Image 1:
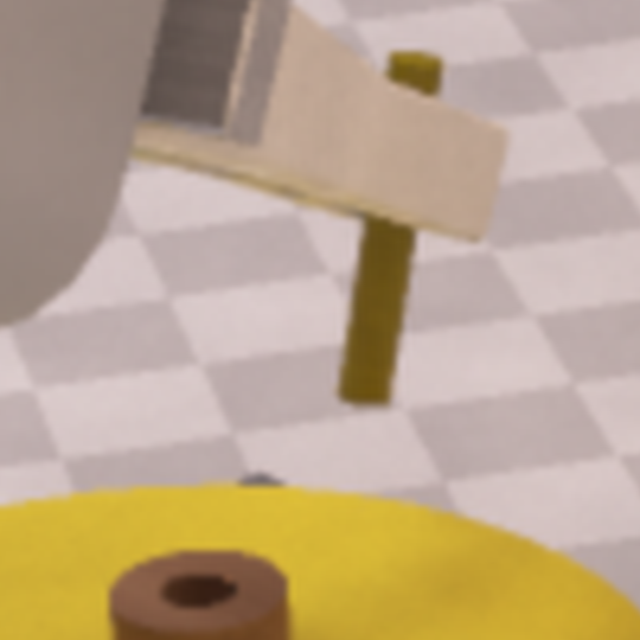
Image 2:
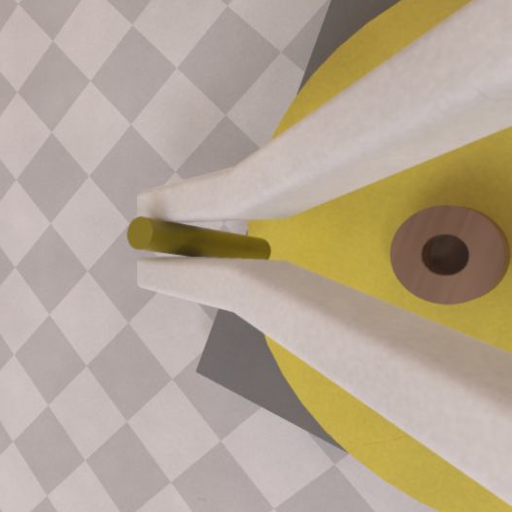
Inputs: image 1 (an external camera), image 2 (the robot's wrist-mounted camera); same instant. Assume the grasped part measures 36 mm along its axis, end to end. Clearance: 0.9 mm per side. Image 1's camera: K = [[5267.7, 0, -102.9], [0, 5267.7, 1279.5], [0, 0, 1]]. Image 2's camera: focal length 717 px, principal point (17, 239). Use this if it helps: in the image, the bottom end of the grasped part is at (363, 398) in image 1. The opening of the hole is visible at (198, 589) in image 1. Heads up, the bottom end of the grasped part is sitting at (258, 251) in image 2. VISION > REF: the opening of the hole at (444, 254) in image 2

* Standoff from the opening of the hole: 7.6 mm

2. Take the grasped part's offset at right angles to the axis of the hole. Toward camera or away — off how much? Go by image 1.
26.3 mm away from the camera.

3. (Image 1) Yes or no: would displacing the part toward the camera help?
Yes
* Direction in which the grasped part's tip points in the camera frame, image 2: [0.78, 0.10, 0.62]
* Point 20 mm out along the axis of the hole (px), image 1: (186, 409)
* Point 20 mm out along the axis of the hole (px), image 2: (422, 256)
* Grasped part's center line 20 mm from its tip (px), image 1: (392, 212)

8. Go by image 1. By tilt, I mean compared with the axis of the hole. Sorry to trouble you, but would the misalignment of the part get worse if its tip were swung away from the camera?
No

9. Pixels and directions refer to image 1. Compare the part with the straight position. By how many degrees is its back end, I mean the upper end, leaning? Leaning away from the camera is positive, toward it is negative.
+6°
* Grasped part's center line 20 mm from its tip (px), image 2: (197, 242)

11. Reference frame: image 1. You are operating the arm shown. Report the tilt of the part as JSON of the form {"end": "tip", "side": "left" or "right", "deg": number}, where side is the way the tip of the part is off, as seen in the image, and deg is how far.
{"end": "tip", "side": "left", "deg": 11}
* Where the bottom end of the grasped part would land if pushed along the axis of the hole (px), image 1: (366, 464)
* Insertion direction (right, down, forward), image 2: [0.64, 0.00, 0.77]
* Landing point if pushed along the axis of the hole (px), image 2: (271, 251)
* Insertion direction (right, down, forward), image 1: [0.09, 0.82, 0.56]
